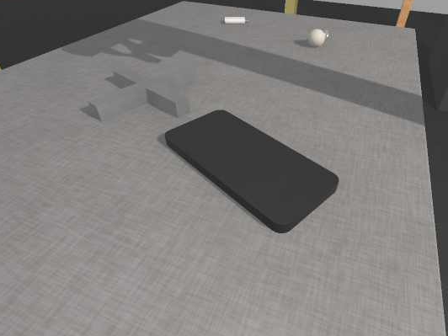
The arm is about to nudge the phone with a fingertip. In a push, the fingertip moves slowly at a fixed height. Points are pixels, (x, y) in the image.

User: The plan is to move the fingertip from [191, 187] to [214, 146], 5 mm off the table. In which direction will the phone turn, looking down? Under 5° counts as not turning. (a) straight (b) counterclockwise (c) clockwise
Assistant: c

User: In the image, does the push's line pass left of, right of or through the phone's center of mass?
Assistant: Left of it

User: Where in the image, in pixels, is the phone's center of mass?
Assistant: [244, 158]

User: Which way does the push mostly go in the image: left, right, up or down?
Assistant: up
